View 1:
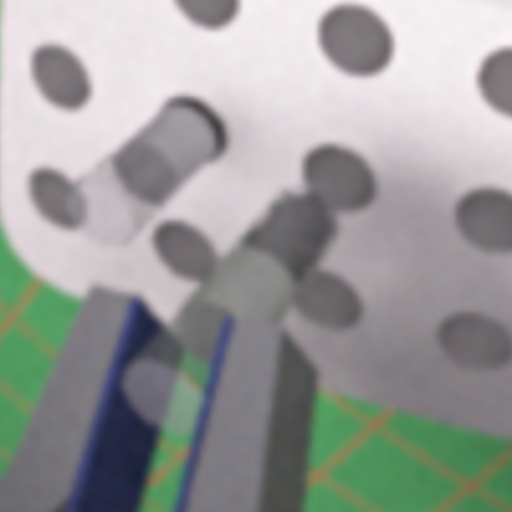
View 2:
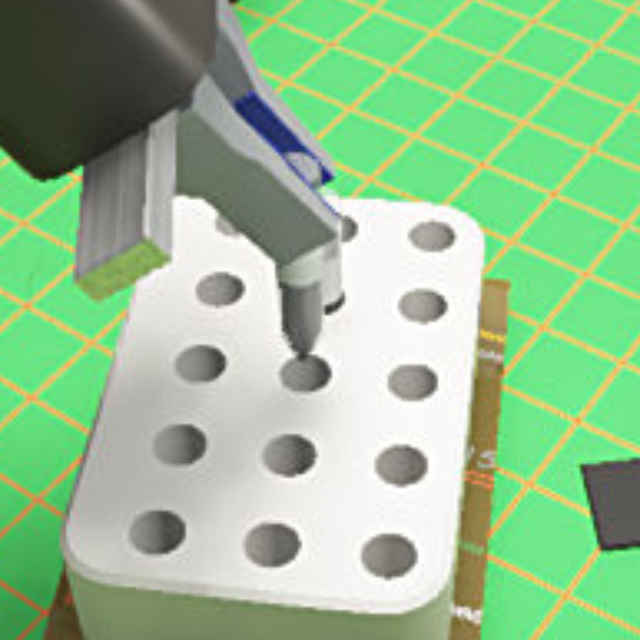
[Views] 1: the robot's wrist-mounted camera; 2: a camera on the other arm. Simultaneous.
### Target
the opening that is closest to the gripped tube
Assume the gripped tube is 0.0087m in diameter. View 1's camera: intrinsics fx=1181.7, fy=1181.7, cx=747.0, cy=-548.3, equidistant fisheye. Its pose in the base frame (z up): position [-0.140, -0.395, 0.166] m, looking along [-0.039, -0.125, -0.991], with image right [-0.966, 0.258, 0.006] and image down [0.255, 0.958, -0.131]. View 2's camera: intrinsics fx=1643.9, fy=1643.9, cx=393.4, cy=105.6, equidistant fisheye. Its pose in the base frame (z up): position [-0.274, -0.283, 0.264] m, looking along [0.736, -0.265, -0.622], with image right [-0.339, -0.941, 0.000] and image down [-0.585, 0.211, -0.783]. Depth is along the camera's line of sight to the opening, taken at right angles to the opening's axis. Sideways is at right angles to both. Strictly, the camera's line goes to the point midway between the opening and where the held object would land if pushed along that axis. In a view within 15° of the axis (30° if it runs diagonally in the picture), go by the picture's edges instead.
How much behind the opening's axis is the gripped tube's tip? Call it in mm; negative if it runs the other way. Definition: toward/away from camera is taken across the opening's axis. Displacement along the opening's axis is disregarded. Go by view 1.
0.6
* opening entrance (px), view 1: (338, 178)
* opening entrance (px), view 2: (305, 373)
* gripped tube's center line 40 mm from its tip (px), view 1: (193, 364)
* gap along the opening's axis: 3.4 mm
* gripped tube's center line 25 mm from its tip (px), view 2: (298, 261)
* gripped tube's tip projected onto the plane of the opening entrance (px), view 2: (304, 371)
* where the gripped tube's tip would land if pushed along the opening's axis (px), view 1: (334, 179)
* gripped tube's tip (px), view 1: (325, 191)
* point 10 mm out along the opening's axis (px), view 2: (303, 336)
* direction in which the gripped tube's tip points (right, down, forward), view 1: [0.00, 0.13, 0.99]
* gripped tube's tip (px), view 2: (303, 358)

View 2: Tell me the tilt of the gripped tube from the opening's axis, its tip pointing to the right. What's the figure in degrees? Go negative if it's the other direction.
-0.2
